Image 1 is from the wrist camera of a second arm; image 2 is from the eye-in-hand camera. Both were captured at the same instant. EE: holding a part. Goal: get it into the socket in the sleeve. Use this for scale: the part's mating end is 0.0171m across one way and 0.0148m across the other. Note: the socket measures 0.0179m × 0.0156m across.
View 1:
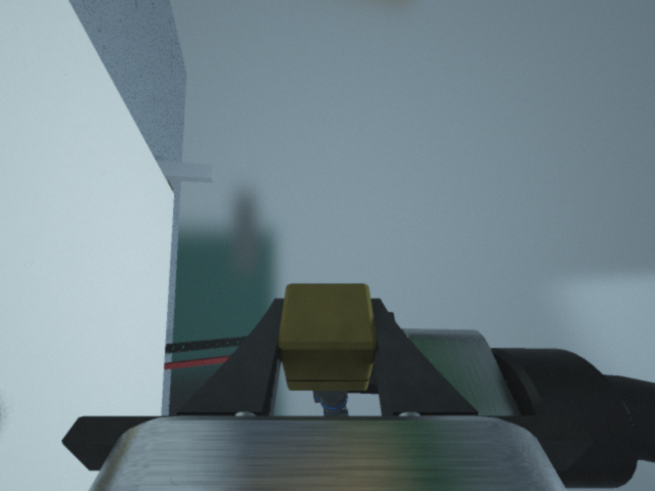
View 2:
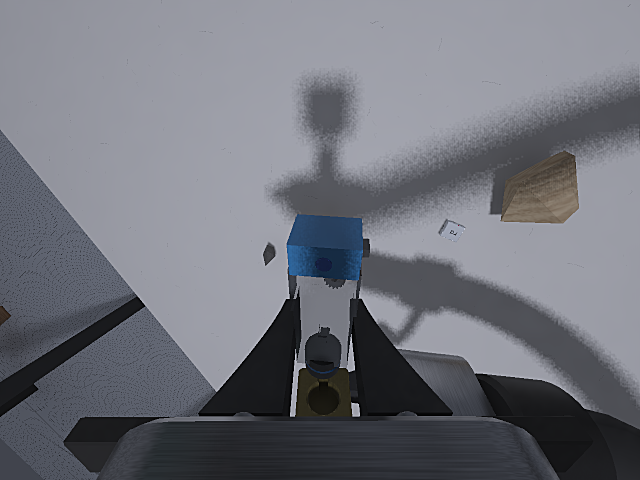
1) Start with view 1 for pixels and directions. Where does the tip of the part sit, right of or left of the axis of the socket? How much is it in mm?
2.4 mm right
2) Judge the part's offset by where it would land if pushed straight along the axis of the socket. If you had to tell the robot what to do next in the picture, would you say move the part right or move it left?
I'd say move it left.
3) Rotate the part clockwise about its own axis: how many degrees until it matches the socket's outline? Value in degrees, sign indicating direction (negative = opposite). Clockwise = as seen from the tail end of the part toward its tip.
-6
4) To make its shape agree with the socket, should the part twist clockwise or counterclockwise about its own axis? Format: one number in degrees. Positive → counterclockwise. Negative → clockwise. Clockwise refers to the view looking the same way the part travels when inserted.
6
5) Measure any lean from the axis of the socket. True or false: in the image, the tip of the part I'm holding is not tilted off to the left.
False
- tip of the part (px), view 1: [332, 387]
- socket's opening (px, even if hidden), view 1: [327, 358]
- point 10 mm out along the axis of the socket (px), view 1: [327, 369]
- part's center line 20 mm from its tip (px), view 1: [334, 404]
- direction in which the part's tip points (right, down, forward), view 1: [-0.07, -0.77, -0.64]
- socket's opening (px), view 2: [323, 396]
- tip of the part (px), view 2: [322, 362]
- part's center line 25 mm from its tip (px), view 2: [323, 325]
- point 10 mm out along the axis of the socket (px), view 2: [323, 385]
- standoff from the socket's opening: 30.3 mm
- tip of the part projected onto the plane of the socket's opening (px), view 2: [323, 401]
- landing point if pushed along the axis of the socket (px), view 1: [333, 357]
